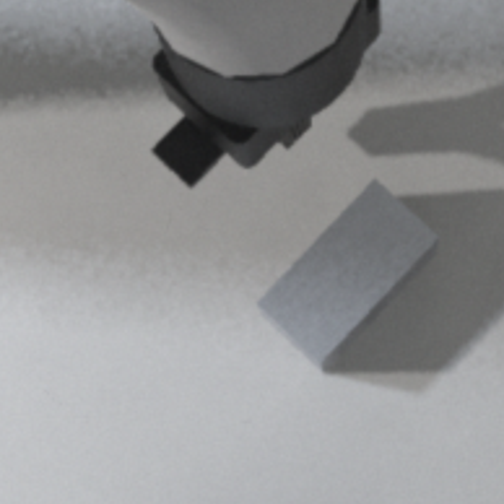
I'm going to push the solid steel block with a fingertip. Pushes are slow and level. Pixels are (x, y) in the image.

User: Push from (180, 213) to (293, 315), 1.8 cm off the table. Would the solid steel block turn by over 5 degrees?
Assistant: Yes
